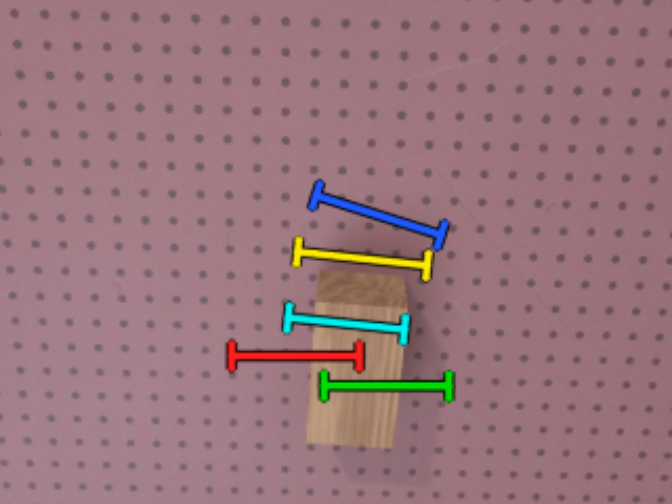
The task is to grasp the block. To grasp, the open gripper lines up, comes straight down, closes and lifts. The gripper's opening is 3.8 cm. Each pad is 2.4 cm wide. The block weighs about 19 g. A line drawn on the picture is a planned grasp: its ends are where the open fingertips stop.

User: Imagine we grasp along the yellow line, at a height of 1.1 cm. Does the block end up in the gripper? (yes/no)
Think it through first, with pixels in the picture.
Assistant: Open fingertips: [297, 251] and [427, 265]
Way in: clear.
The fingers overlap it by 1.7 cm from their tips.
Width at the pads: 2.5 cm
Once gripped, the pads press on it head-on.
Weight: about 19 g
Center of mass: [355, 357], 2.1 cm horizontally from the middle of where it's gripped
The pads can hold that.
Answer: yes
